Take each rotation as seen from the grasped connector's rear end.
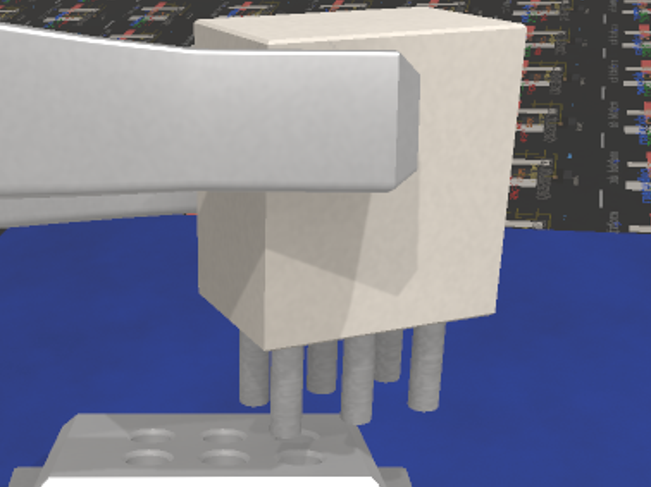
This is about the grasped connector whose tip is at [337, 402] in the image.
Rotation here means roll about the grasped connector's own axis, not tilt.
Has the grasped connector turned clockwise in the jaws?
No
